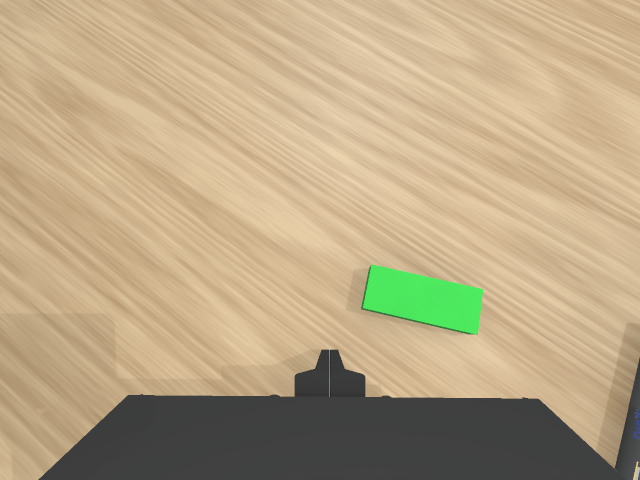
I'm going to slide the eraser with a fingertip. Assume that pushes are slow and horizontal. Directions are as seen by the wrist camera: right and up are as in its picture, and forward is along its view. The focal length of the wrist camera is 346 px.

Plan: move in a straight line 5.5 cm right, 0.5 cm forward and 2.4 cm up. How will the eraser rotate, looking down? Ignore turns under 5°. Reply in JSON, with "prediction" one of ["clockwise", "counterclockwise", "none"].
{"prediction": "counterclockwise"}
